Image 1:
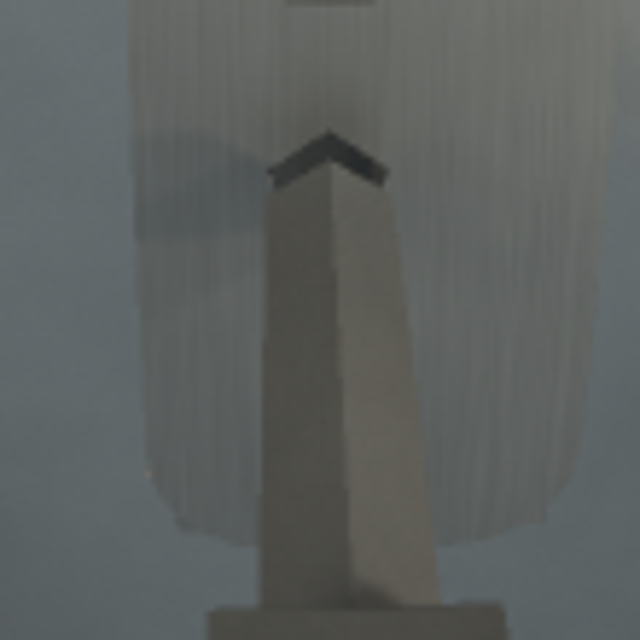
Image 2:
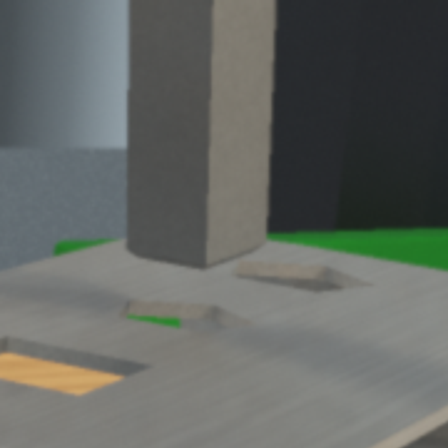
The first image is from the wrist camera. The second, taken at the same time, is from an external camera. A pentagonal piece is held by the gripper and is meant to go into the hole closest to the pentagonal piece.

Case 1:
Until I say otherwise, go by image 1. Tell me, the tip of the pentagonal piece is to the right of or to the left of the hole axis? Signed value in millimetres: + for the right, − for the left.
0

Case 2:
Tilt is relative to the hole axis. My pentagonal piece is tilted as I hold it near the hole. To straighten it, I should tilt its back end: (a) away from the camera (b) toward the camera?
b

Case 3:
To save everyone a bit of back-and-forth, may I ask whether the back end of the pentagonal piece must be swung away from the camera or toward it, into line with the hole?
Toward

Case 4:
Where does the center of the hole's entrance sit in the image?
(328, 187)

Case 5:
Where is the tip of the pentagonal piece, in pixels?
(328, 206)

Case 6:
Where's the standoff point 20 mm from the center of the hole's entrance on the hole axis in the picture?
(333, 261)

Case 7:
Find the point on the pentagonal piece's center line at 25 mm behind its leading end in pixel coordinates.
(335, 342)

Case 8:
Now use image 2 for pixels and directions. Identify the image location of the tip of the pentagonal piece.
(191, 248)

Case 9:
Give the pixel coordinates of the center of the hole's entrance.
(183, 315)

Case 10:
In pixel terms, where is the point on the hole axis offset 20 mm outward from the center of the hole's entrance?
(201, 128)

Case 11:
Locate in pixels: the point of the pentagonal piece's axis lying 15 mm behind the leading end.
(194, 111)

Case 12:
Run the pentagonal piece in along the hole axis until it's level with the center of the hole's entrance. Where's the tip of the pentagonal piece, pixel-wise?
(185, 313)

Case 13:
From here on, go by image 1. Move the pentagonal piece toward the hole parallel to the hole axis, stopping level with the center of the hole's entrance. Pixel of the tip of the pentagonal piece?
(327, 181)
